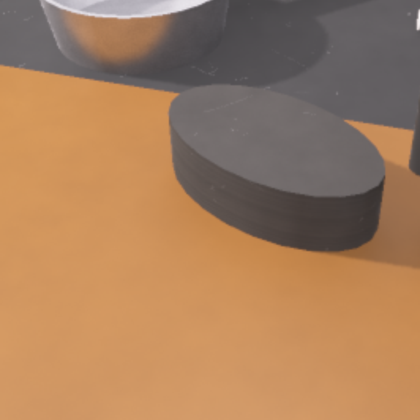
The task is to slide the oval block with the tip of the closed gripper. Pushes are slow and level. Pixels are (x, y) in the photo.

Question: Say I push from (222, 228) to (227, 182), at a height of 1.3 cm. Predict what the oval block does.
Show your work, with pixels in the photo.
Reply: In the photo, it goes mostly up.
The center of mass is at (271, 162). Projected to the push's height, it's at (271, 171).
The push's line passes left of the center of mass.
Pushing up, left of the center of mass, turns it clockwise.
Answer: It slides, and turns clockwise by about 15° (seen from above).
